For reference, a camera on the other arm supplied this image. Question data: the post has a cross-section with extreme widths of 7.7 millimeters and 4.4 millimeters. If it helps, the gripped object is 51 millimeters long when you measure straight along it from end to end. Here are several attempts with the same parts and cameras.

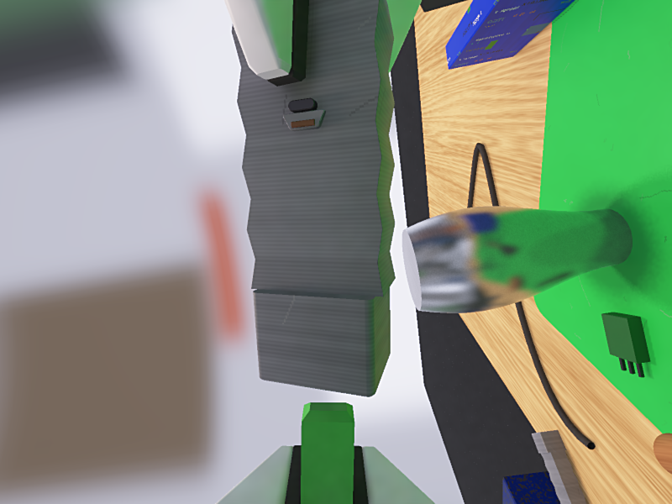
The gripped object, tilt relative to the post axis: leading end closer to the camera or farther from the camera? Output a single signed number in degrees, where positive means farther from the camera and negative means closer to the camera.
+3
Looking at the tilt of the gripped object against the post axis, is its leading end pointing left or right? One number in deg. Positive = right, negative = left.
+3
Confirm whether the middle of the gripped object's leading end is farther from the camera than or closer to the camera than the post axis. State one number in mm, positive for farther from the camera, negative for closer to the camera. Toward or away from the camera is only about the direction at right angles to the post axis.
+2
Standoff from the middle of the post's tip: 6 mm

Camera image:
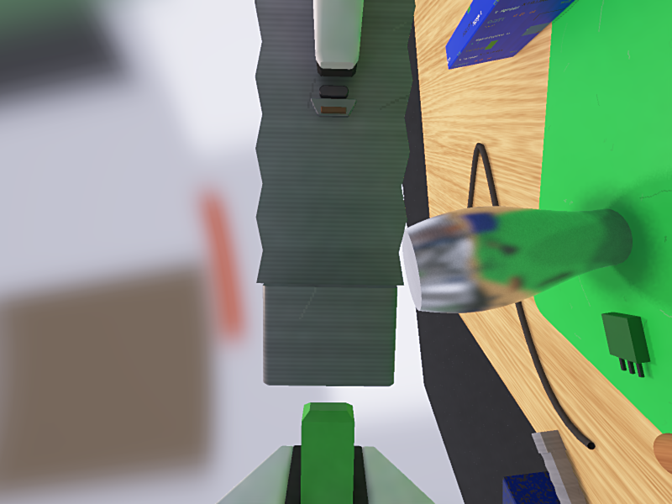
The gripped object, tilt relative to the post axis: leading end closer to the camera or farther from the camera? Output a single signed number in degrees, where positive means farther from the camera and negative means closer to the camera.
0
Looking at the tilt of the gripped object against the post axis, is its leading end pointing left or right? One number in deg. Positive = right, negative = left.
0
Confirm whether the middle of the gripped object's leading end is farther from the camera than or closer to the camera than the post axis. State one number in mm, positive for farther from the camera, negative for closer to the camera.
0
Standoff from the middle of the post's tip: 7 mm

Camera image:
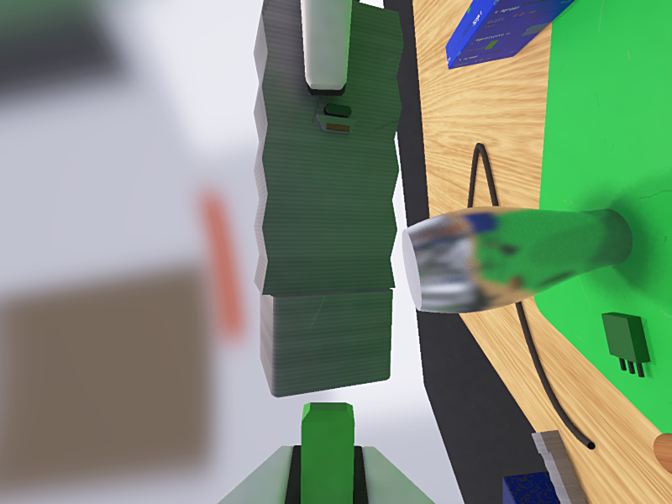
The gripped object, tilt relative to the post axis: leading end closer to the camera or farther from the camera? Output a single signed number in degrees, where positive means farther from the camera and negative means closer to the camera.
-1
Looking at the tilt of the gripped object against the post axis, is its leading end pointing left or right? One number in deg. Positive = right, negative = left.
0
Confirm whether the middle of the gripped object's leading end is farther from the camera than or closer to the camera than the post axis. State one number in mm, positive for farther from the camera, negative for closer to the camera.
+2
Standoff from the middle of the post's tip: 5 mm

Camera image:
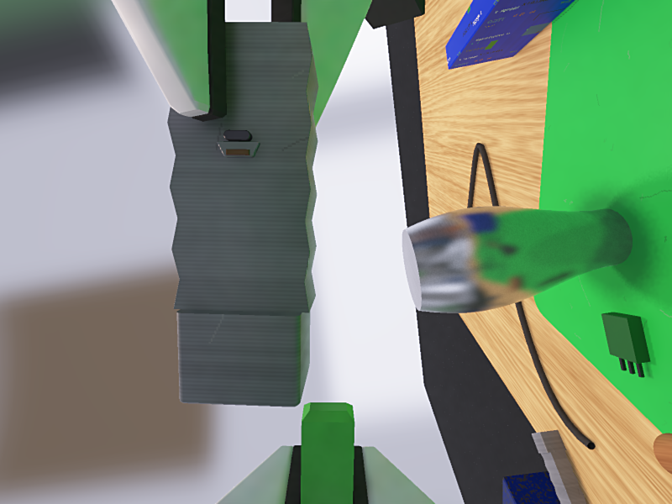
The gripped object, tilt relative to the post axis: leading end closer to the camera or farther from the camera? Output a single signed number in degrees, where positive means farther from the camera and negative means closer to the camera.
0
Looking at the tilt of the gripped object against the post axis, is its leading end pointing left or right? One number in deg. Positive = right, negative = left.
0
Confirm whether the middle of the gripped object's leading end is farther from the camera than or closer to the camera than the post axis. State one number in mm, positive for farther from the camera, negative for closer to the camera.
+5
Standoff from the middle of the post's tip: 2 mm

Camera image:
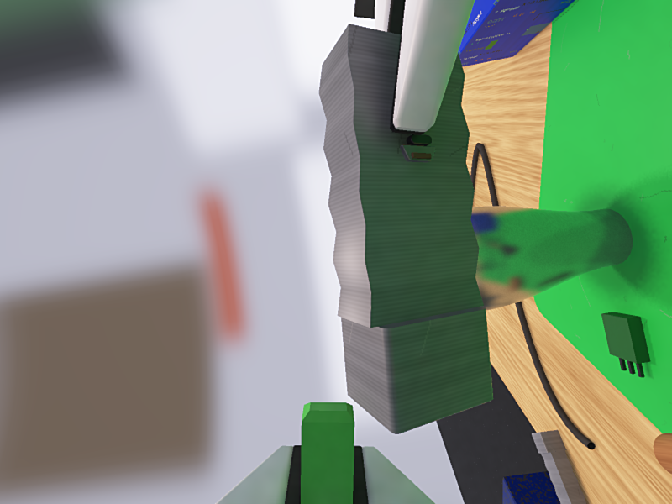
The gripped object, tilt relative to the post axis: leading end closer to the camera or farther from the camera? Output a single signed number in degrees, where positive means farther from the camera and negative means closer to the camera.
-5
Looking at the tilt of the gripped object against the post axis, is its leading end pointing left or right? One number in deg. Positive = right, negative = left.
+7
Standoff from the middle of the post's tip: 2 mm

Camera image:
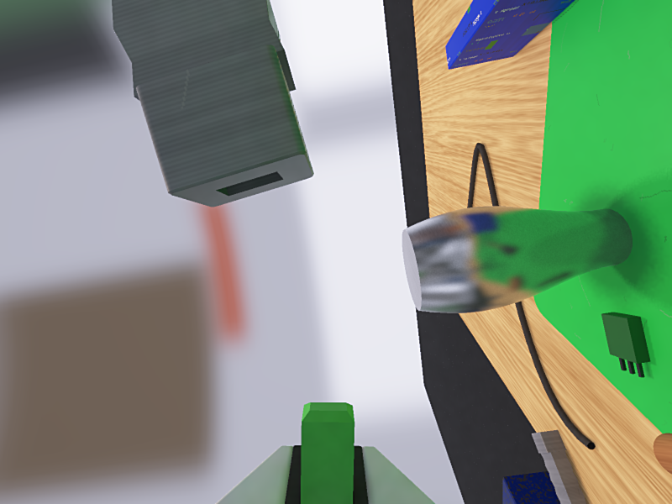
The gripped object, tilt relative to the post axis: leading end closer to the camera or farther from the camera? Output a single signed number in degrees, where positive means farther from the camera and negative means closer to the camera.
-7
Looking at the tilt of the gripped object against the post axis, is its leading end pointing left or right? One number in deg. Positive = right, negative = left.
+17
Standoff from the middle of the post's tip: 33 mm

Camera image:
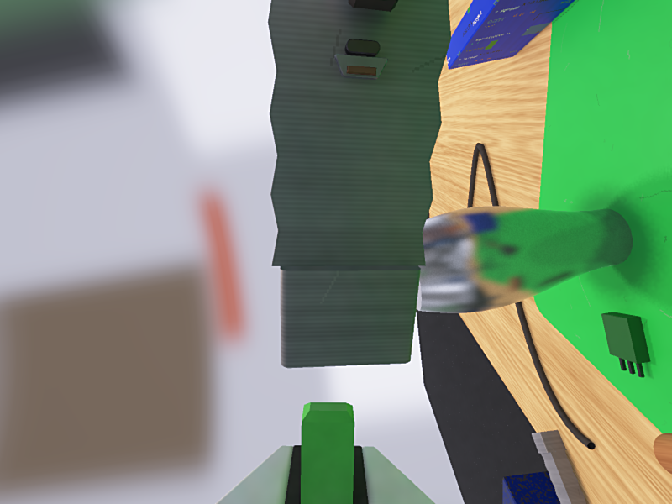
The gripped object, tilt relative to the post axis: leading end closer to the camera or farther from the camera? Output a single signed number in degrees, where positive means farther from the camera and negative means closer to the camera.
+9
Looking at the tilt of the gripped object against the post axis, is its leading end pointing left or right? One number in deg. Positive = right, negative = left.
-1
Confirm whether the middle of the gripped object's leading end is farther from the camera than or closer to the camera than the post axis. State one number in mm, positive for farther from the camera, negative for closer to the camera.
0
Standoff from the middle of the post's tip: 10 mm

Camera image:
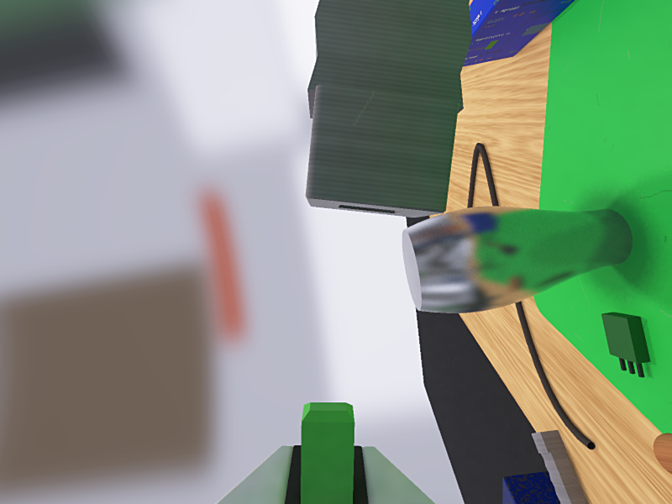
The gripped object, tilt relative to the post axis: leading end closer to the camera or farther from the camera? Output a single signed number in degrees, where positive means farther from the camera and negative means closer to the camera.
-3
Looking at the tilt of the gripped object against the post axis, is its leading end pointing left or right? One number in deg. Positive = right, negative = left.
-5
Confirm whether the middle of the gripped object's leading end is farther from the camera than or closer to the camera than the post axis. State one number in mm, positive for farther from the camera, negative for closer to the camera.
-1
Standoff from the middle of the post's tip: 30 mm
